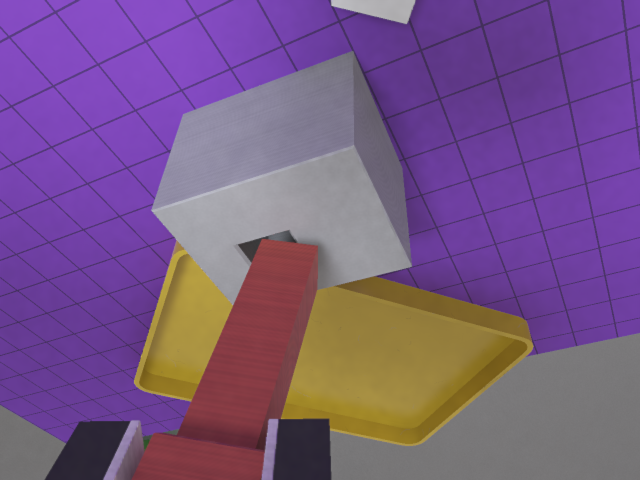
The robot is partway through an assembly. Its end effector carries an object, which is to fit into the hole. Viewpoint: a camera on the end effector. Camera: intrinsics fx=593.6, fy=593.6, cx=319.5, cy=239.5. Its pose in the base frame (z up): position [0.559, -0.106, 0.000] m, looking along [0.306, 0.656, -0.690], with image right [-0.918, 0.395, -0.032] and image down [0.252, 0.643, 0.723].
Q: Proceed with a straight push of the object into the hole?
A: Not yet. Tilt the object's rear end 10° to the right and 8° further from the camera, pivoting on its leading end. Twist it 23° anticlockwise, as seen from its rear end. Shift the object 4.8 mm to the left and 2.1 mm further from the camera. Then push it straight in.

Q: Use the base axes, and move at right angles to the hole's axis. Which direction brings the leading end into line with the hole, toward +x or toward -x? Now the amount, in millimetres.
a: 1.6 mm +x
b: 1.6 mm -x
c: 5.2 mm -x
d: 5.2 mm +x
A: d

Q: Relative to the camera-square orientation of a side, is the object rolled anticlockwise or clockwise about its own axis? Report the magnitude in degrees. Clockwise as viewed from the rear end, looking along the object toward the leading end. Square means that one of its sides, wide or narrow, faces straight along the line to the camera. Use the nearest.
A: anticlockwise, 16°

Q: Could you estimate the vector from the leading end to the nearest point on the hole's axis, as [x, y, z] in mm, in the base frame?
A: [5.2, -0.6, 0.0]

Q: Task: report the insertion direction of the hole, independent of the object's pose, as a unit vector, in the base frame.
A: [0.00, 0.00, -1.00]

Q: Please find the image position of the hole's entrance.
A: (275, 257)

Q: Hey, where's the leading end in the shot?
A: (290, 263)

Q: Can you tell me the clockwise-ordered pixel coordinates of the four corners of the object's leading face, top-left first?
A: (264, 239), (316, 245), (316, 285), (266, 279)

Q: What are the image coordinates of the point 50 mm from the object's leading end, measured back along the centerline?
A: (242, 401)

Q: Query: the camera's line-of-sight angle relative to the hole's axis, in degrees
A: 48°

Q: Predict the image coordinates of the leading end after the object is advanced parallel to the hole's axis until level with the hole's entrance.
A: (291, 254)
